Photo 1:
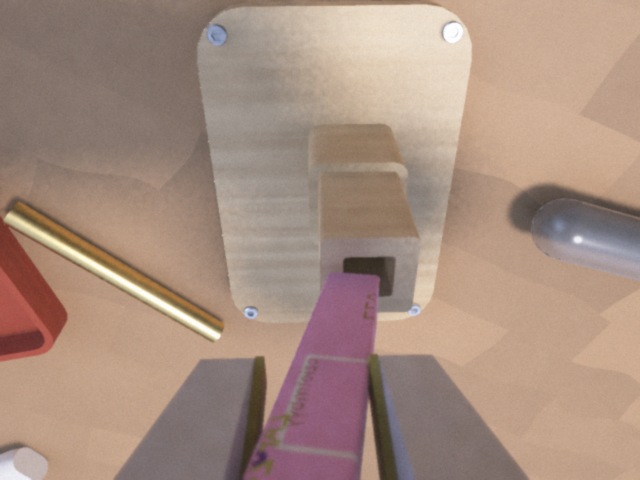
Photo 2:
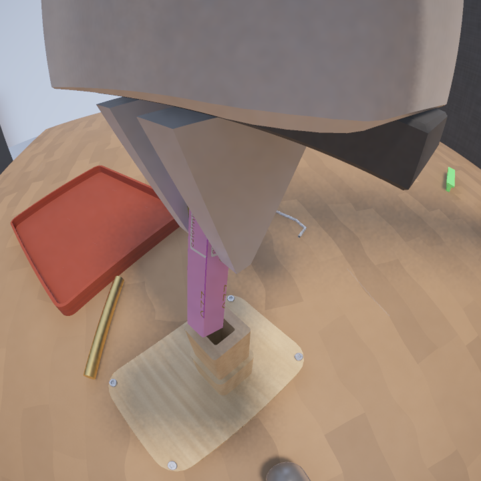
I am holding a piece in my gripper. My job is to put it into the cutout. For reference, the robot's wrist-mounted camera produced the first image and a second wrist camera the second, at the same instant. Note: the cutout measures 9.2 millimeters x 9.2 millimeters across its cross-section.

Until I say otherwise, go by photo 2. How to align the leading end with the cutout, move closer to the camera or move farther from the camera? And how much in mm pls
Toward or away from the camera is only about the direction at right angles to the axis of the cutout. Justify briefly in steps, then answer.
Photo 2: leading end at (205, 325), cutout at (216, 329)
Photo 1: leading end at (352, 297), cutout at (368, 277)
Let g be the gap along the axis, d the offset away from photo 2's camera, and s the offset to the right in photo 2
s ≈ -3.7 mm
In photo 2 it looks 2.0 mm out along the axis: 0.46 g + 0.89 d + 0.04 s = 2.0
In photo 1 it looks 3.1 mm out along the axis: 0.64 g - 0.49 d - 0.6 s = 3.1
Solving: g = 2.3 mm, d = 1.2 mm
Answer: closer, 1.2 mm
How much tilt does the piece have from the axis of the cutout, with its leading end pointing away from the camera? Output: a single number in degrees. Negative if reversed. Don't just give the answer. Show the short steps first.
If it were straight, the piece would be seen about 29° from end-on
It's seen about 48° from end-on
Its back end leans 48 - 29 = 19° farther from the camera, so its leading end points closer to the camera
Answer: -19
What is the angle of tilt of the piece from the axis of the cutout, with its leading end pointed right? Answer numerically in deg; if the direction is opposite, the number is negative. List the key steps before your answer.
Leading end at (205, 325)
30 mm back along its center line: (209, 245)
If it were straight, that would be at (191, 268)
The difference has a component of 21.6 px right
At about 3.75 px/mm, that's 21.6 / 3.75 = 5.8 mm
Its back end leans asin(5.8 / 30) = 11° that way, so its leading end points left
Answer: -11
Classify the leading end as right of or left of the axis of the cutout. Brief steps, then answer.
Leading end at (205, 325), cutout at (216, 329)
Gap along the axis ≈ 2.3 mm
Pushed straight in, it lands at (205, 328)
Its miss has a component of 10.6 px left
Scale that way ≈ 2.87 px/mm
Offset = 10.6 / 2.87 = 3.7 mm
Answer: left
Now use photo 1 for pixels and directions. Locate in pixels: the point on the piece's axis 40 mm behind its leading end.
(314, 453)
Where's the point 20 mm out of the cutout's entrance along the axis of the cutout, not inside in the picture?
(382, 365)
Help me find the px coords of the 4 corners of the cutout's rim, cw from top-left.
(343, 257), (396, 256), (392, 296), (342, 297)
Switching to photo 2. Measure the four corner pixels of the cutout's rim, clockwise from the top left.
(198, 328), (218, 313), (235, 329), (215, 346)
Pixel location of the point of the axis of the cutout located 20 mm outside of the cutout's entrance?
(211, 297)
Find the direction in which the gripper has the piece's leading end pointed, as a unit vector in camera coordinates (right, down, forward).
[-0.11, 0.91, 0.39]
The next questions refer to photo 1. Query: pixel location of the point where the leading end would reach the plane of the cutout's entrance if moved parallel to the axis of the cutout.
(351, 289)
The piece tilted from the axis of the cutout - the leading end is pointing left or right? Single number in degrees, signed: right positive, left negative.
+7
